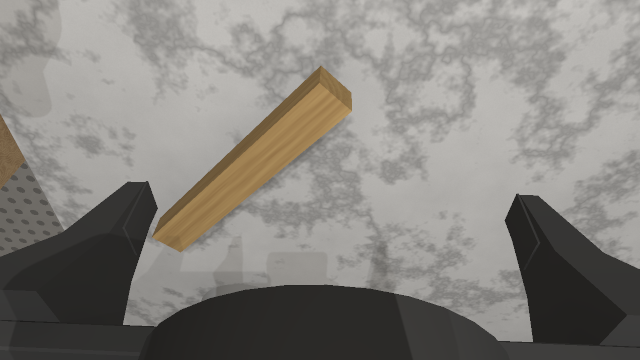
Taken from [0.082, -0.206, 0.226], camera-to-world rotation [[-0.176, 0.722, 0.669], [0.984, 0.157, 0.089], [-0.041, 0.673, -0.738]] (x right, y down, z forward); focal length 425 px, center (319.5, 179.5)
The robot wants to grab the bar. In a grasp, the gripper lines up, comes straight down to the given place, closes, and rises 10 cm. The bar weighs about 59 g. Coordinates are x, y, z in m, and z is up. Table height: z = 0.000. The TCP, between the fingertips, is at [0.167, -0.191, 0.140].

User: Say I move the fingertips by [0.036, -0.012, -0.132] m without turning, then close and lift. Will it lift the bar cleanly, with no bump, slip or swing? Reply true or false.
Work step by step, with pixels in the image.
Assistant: Open fingertips: [213, 75] and [393, 79]
Their height above the table: 0.008 m
Way in: clear.
The fingers overlap it by 0.012 m from their tips.
They meet a corner or a slope.
That's too steep for friction to hold.
Answer: false

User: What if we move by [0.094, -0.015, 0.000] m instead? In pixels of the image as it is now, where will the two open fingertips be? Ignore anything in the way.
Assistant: [136, 339] and [373, 350]

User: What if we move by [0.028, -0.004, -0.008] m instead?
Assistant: [155, 232] and [452, 242]

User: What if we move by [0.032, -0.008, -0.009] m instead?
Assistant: [146, 236] and [438, 247]

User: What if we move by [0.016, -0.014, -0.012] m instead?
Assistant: [126, 195] and [435, 205]

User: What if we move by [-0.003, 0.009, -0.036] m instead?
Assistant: [213, 120] and [508, 128]

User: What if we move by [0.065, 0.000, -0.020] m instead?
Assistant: [181, 268] and [423, 278]
